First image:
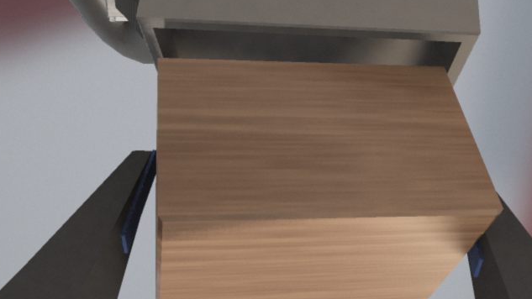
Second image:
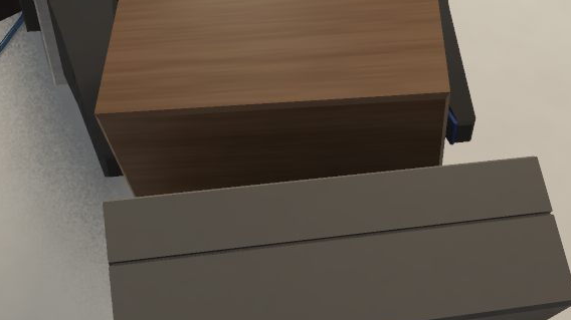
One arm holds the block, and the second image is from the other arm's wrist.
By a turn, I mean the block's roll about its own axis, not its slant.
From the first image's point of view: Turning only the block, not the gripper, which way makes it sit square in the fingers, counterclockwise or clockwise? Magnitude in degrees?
Counterclockwise, 9.5 degrees

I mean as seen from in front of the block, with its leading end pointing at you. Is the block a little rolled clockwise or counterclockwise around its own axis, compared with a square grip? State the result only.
Counterclockwise
